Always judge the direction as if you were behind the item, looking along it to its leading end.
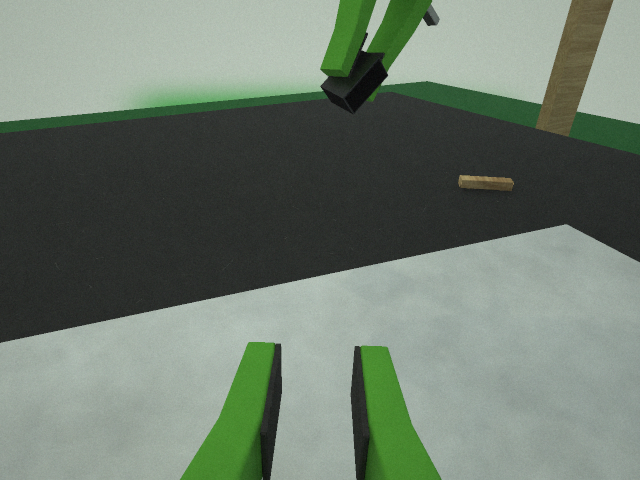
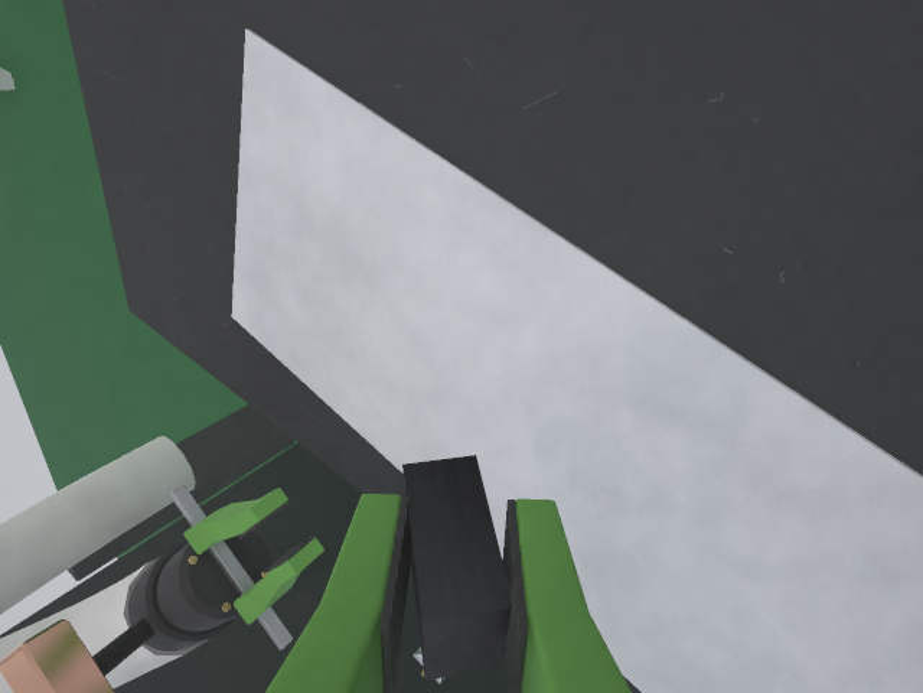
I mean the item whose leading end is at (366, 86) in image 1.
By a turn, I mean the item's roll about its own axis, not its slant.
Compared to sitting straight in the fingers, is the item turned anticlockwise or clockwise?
anticlockwise
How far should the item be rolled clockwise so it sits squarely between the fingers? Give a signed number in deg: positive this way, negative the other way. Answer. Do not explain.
12
